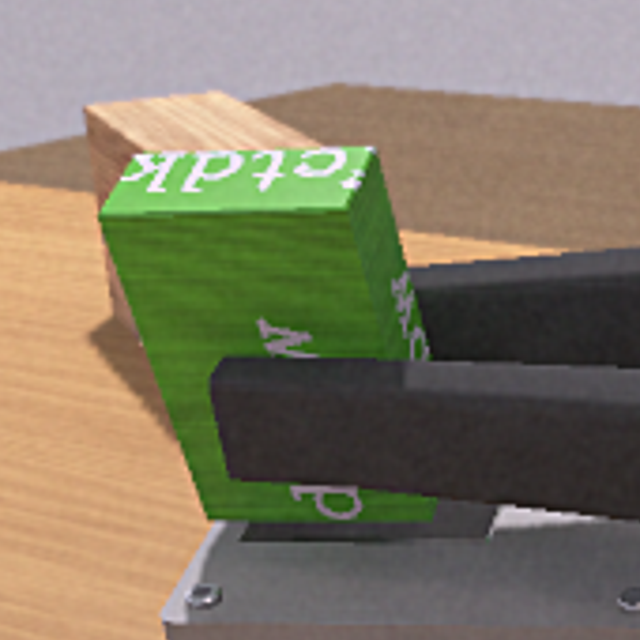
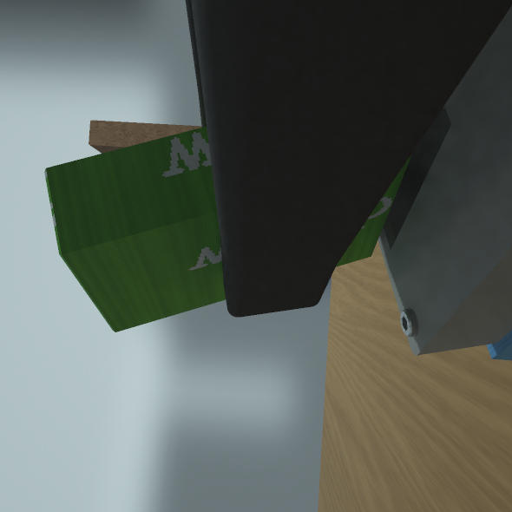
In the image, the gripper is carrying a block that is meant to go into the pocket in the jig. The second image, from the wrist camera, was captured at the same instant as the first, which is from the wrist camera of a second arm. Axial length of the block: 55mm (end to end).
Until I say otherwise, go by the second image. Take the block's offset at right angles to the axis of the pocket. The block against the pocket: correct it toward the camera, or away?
toward the camera
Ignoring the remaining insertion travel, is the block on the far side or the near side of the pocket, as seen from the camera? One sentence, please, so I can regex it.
It is on the far side.
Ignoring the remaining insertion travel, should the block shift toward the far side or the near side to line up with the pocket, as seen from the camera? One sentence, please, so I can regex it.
It should shift toward the near side.
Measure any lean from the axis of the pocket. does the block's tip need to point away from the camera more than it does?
no
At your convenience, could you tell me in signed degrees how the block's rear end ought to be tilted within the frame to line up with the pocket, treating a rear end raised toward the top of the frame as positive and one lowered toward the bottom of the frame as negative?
+8°
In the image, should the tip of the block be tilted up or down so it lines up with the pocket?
down
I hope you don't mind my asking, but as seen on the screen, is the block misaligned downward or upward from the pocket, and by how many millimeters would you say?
Downward, 4 mm
